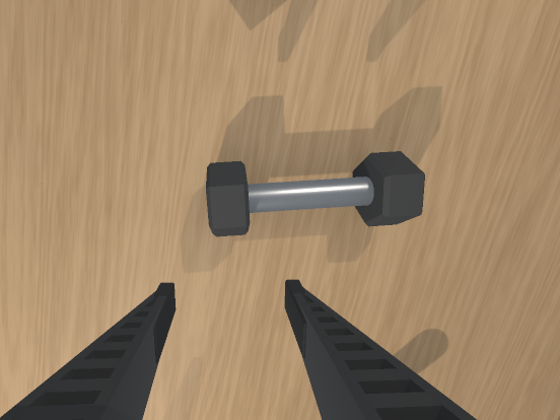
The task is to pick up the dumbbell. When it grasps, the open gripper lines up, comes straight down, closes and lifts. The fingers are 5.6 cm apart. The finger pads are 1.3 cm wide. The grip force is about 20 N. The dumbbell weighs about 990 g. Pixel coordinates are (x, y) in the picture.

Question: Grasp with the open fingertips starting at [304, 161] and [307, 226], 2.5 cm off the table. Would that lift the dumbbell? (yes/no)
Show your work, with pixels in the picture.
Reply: Way in: clear.
The fingers overlap it by 1.4 cm from their tips.
Width at the pads: 2.4 cm
Once gripped, the pads press on it head-on.
Weight: about 990 g
Center of mass: [306, 194], 0.0 cm horizontally from the middle of where it's gripped
The pads can hold that.
Answer: yes
